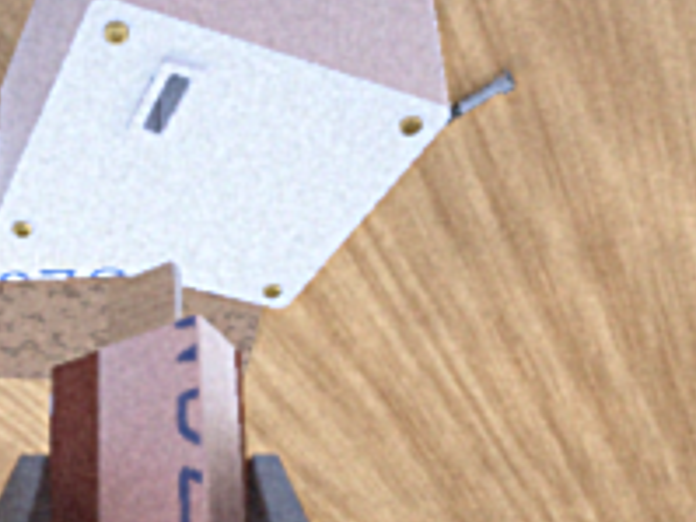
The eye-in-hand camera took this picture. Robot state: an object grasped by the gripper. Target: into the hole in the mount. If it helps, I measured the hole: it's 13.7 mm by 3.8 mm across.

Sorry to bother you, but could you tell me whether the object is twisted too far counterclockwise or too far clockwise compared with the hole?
Clockwise
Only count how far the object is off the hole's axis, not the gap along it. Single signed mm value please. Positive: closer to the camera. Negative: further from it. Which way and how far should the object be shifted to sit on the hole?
-2.5
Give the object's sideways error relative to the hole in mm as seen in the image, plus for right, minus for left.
-3.8 mm
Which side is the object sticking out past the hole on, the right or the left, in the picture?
left
